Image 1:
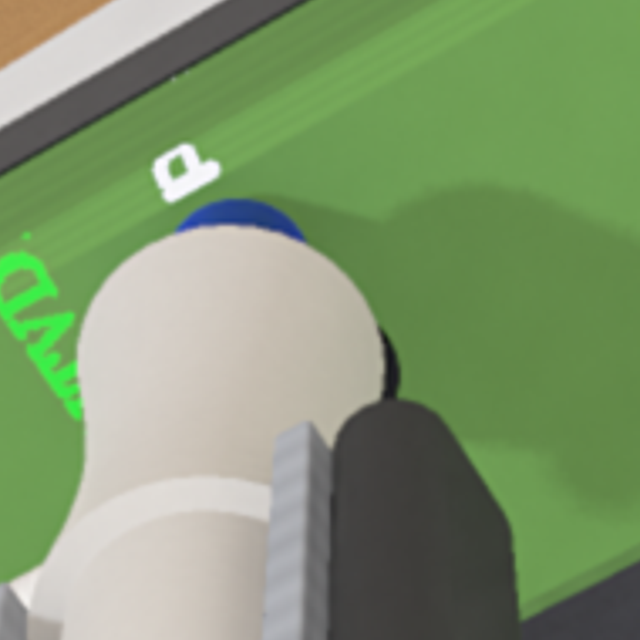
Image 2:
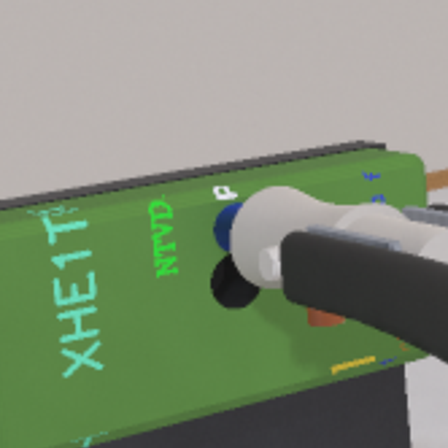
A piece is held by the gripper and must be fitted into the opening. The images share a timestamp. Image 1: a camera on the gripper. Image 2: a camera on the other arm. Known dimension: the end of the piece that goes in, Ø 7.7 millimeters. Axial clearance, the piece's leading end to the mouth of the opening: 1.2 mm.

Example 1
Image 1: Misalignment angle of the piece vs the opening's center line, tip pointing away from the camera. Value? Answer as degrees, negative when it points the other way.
0
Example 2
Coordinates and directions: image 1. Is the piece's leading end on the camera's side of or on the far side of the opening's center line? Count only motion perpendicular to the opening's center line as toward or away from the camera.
Camera's side
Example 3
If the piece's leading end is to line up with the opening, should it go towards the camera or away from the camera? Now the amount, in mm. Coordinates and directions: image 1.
Away, 6.9 mm
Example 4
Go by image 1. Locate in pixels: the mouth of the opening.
(320,375)
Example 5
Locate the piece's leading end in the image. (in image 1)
(239,263)
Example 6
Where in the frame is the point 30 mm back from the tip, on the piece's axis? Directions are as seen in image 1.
(217,529)
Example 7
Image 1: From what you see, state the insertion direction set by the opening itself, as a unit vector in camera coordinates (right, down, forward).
[-0.02, -0.44, 0.90]
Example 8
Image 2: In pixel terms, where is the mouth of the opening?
(237,280)
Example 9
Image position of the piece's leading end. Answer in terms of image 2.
(235,227)
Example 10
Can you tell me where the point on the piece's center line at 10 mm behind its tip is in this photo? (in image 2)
(267,235)
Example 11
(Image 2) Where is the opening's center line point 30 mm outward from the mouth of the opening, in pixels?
(336,307)
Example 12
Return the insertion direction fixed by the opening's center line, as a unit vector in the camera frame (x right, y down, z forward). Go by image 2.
[-0.62, -0.03, 0.79]
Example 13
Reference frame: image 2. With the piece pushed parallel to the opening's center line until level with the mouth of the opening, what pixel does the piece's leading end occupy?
(232,227)
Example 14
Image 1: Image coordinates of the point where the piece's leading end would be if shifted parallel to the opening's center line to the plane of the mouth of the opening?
(239,254)
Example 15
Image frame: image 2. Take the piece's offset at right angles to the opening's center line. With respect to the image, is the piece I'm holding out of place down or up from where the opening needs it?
up
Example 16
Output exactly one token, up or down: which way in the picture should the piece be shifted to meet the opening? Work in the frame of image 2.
down
